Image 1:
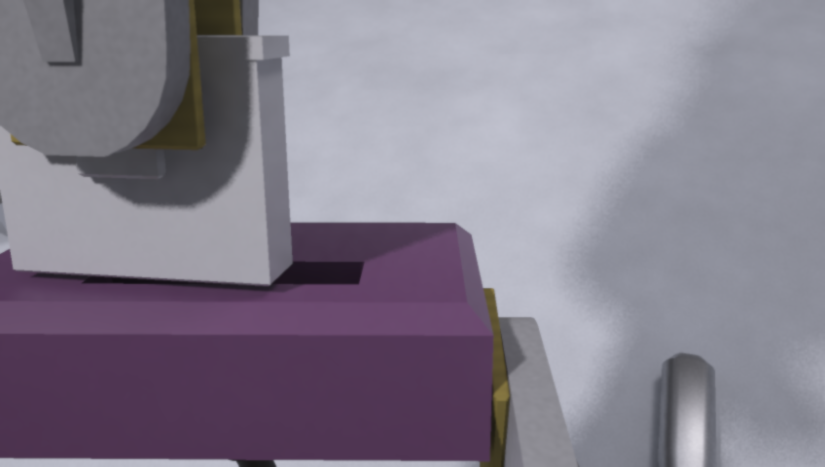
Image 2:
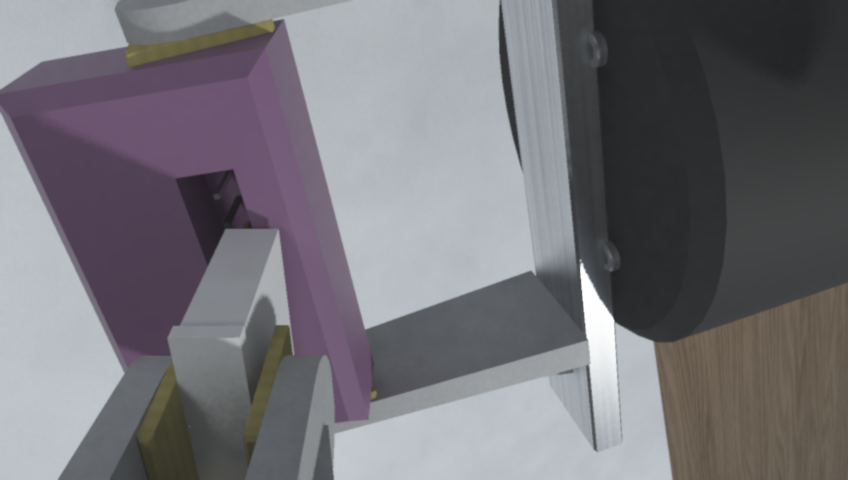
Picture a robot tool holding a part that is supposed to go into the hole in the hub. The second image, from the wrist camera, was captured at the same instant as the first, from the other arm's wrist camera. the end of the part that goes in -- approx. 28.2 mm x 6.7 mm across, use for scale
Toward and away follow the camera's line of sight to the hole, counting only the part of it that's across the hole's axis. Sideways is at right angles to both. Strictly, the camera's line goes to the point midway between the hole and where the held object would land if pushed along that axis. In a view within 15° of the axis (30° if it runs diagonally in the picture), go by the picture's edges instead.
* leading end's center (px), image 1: (154, 269)
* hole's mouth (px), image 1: (228, 272)
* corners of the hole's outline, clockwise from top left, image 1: (80, 283), (110, 261), (364, 261), (359, 284)
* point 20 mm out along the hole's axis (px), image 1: (214, 84)
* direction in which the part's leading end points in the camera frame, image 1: [0.00, 0.96, 0.28]
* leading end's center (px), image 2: (265, 318)
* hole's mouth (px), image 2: (238, 271)
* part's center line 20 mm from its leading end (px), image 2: (232, 422)
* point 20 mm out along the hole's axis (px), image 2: (199, 368)
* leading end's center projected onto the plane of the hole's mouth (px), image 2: (266, 313)
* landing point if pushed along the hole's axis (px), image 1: (155, 277)
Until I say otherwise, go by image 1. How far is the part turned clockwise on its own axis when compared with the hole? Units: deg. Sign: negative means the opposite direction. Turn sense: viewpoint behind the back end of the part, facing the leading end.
9
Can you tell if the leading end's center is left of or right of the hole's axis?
left
